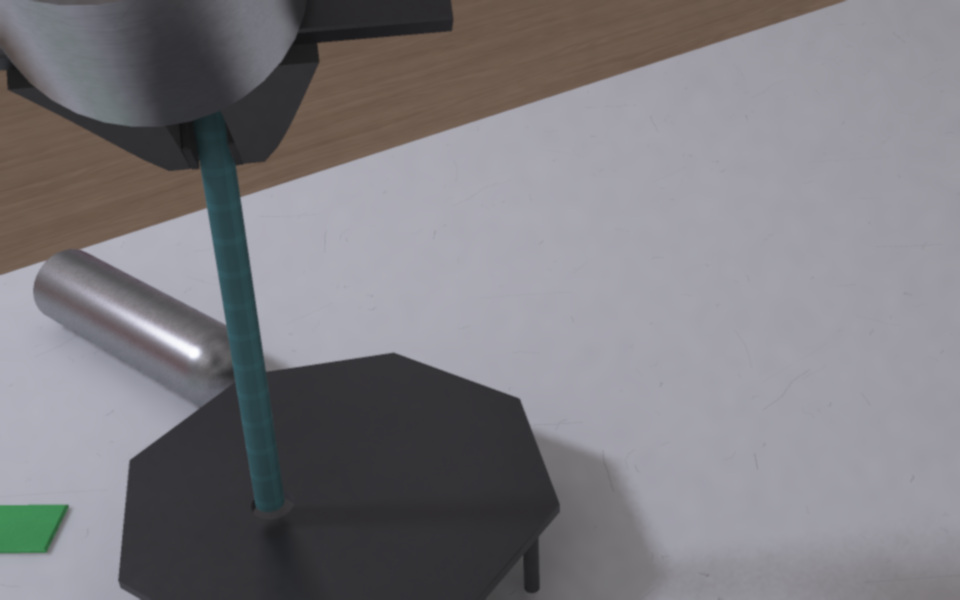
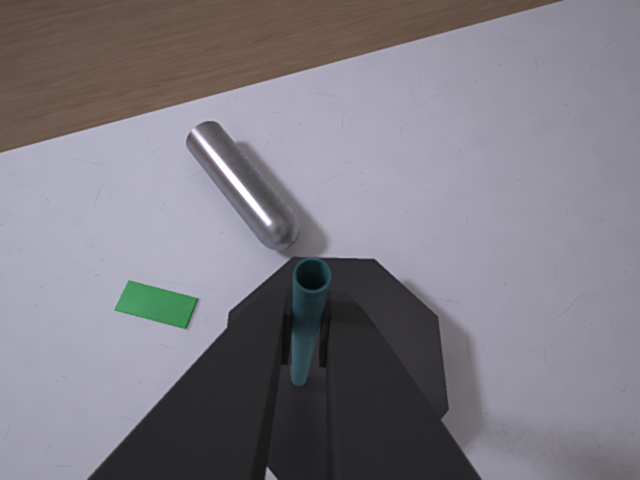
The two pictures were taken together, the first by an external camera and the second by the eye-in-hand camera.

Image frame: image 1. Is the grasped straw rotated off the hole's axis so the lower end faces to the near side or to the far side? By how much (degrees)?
1 degree to the near side

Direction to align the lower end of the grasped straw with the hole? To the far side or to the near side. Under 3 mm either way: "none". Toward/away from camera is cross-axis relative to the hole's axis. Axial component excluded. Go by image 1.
Far side

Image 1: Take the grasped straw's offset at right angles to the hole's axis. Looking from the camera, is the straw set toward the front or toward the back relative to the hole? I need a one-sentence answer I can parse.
It is set toward the front.

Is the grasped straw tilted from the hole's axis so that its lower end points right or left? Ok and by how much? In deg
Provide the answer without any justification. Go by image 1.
2 degrees left
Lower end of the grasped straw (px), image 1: [270, 502]
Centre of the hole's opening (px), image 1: [272, 504]
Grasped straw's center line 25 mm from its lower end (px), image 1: [259, 435]
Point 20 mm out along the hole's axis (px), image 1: [262, 453]
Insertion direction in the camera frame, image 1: [0.05, 0.84, 0.54]
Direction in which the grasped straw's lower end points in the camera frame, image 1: [0.02, 0.85, 0.52]
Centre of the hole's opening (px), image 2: [299, 368]
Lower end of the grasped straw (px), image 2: [299, 377]
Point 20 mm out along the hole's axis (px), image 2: [299, 363]
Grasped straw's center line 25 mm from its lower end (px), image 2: [300, 370]
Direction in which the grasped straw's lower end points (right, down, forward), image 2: [-0.06, 0.45, 0.89]
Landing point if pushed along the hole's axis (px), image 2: [299, 379]
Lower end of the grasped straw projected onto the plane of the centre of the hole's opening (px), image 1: [273, 517]

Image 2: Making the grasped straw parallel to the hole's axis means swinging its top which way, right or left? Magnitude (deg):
2 degrees left

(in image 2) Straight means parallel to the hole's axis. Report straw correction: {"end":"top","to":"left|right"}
{"end":"top","to":"left"}
